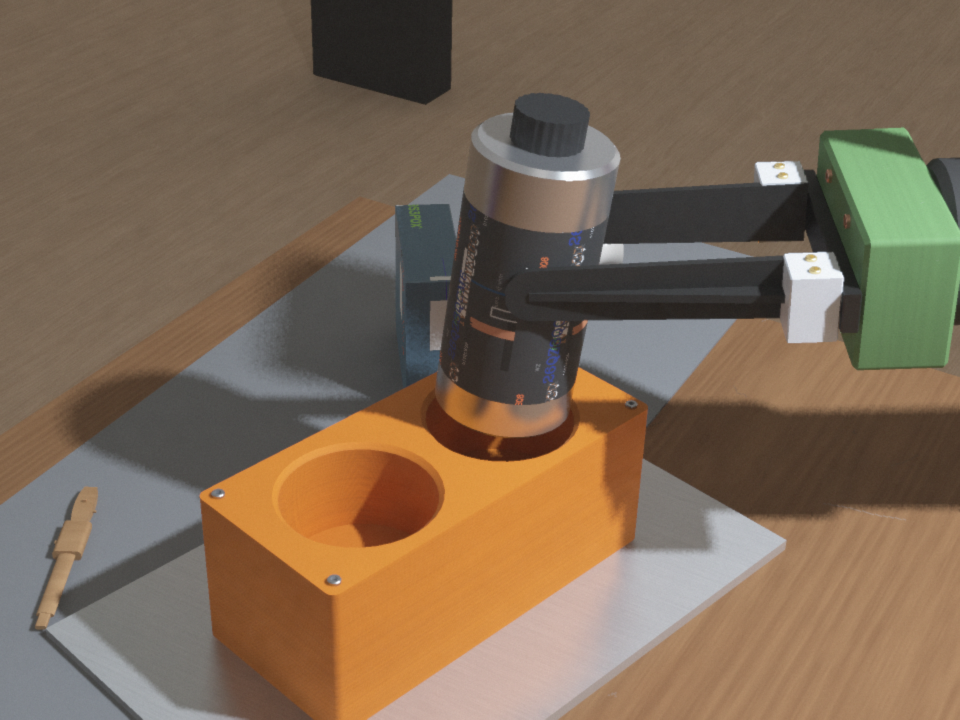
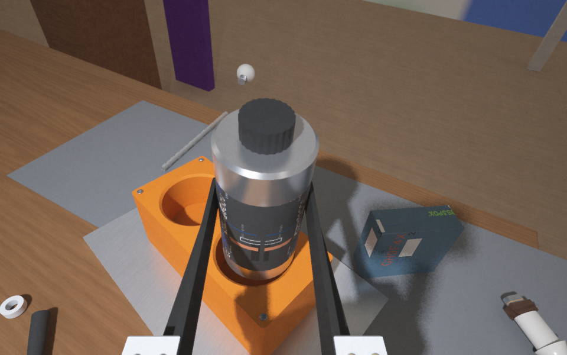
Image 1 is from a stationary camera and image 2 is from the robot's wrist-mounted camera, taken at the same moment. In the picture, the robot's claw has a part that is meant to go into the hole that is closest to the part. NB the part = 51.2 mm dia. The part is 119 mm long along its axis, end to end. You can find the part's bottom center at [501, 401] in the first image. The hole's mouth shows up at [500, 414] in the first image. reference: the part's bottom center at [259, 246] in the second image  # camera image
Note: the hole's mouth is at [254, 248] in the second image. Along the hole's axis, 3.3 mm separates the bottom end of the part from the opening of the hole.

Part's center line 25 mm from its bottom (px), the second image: [260, 228]
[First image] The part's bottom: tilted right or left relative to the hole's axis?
Left
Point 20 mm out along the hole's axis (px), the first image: [501, 369]
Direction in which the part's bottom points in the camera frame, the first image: [-0.13, 0.84, 0.53]
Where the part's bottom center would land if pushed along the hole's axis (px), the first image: [501, 408]
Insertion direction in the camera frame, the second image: [-0.07, 0.74, 0.67]
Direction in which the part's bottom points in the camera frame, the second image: [-0.08, 0.66, 0.75]
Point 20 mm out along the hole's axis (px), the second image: [254, 231]
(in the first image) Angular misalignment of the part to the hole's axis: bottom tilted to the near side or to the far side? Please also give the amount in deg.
Near side, 1°
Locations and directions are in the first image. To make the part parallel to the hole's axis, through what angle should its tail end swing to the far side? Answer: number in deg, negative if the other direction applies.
-1
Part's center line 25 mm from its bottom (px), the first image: [511, 345]
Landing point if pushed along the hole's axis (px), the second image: [259, 249]
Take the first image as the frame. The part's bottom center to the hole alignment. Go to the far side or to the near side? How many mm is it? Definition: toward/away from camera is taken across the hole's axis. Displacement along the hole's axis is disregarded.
Near side, 3.5 mm
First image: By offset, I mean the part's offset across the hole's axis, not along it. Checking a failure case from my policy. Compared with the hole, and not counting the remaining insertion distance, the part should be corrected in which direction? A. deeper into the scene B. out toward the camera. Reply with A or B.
B
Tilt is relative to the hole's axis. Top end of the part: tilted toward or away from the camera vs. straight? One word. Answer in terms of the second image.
toward
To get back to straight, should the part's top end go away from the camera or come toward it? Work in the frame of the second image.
Away
